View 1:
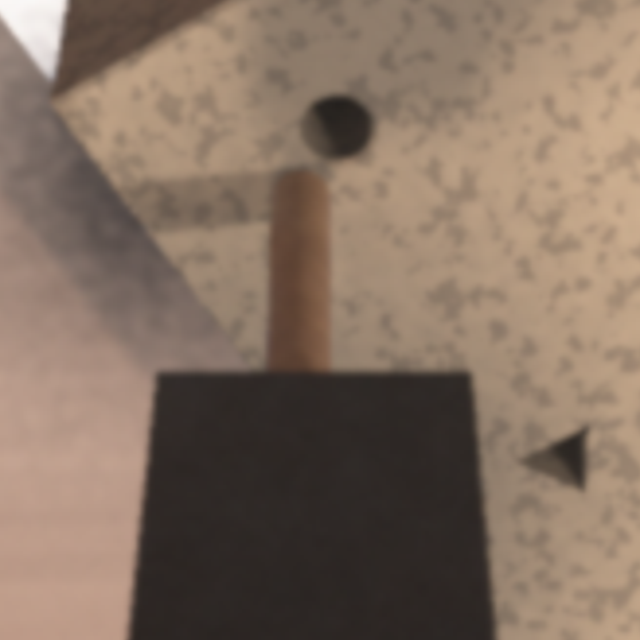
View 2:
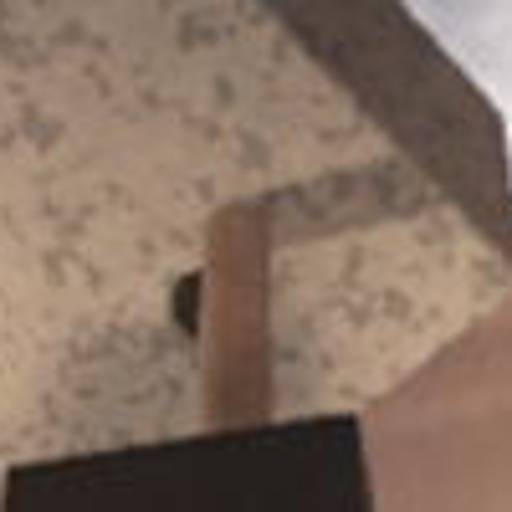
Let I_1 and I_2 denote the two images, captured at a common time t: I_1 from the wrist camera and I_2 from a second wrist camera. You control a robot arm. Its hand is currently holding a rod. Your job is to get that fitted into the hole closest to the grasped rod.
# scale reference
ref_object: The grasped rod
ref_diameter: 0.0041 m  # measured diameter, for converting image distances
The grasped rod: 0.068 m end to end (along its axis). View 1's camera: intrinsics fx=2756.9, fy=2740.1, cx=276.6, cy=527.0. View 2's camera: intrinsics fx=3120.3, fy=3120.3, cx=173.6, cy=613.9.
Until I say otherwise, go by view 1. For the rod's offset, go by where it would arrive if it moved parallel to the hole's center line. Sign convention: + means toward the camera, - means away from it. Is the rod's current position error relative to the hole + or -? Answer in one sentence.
The error is -.
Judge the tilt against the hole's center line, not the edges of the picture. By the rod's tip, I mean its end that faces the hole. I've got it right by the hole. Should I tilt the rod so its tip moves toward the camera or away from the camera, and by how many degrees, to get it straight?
Tip toward the camera, 2°
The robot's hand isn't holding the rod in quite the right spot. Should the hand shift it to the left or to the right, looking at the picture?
It should shift it to the right.
